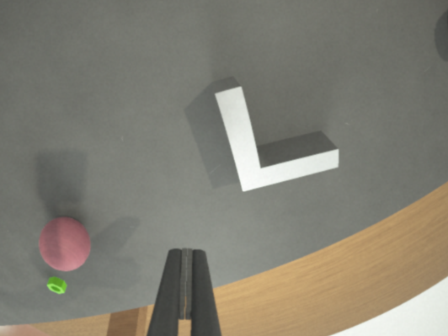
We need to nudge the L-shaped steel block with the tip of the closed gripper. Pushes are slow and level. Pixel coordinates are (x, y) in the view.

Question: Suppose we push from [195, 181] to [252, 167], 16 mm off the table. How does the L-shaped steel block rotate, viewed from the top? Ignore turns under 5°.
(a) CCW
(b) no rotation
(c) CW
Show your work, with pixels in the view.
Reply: In the view, it goes mostly right.
The center of mass is at [265, 144].
The push's line passes below the center of mass.
Pushing right, below the center of mass, turns it counterclockwise.
Answer: a
